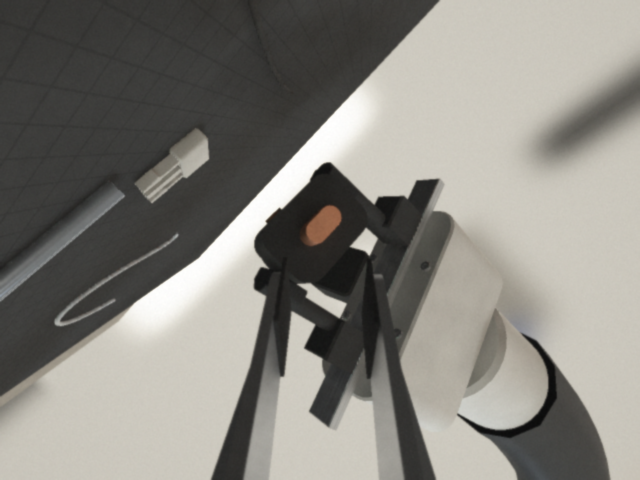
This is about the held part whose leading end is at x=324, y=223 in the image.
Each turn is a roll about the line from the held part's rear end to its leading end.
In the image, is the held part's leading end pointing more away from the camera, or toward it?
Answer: toward
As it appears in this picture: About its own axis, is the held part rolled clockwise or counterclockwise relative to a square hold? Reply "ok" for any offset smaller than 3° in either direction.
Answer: clockwise
